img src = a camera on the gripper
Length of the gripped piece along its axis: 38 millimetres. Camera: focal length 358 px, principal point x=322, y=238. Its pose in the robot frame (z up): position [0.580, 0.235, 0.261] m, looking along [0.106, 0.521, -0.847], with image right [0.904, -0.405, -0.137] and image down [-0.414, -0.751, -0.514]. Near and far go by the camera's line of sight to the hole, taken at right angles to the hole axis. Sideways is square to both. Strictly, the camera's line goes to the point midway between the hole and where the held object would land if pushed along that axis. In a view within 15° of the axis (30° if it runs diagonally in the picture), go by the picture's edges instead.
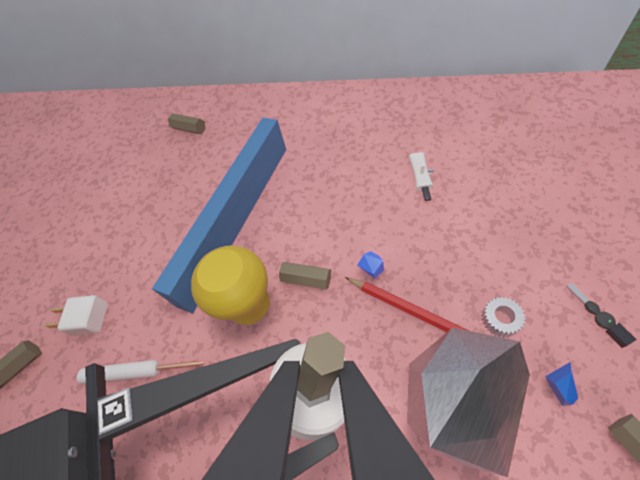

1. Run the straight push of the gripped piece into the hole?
Yes. It's lined up and straight, so slide it straight in.
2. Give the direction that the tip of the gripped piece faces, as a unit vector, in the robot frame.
[-0.30, 0.00, -0.95]
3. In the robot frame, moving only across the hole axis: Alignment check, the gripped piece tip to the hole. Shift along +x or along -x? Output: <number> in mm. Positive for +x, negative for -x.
-0.1
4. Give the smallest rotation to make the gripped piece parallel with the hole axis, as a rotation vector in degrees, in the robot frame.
[0, 0, 0]
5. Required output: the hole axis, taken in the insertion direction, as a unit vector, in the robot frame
[-0.30, 0.00, -0.95]
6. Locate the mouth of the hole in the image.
x=312, y=385
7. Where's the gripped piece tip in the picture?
x=313, y=381
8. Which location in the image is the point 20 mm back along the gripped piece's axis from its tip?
x=318, y=367
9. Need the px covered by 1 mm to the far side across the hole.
2.1
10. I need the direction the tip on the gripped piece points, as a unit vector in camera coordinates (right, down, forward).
[-0.14, 0.61, 0.78]
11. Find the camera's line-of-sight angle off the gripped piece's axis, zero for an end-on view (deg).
18
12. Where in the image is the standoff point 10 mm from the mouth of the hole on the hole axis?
x=315, y=378
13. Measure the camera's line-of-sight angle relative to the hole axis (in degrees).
17
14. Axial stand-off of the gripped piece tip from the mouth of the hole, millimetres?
3.0 mm
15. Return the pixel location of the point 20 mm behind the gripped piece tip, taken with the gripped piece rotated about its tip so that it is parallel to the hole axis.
x=318, y=367
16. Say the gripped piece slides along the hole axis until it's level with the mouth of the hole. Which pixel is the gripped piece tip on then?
x=312, y=383
